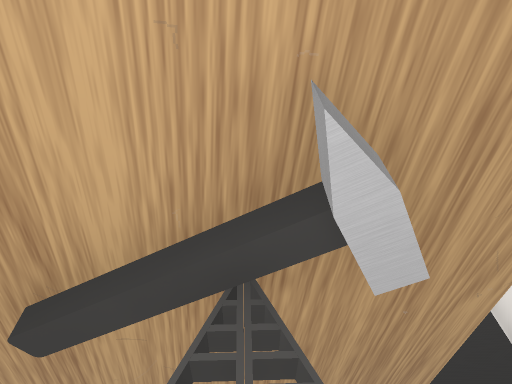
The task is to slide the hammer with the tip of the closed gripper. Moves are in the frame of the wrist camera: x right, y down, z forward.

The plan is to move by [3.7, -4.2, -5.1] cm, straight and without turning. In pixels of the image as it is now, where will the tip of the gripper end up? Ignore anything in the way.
[376, 177]

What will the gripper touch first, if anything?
The hammer

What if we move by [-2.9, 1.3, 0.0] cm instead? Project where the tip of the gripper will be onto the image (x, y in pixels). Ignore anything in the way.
[173, 316]
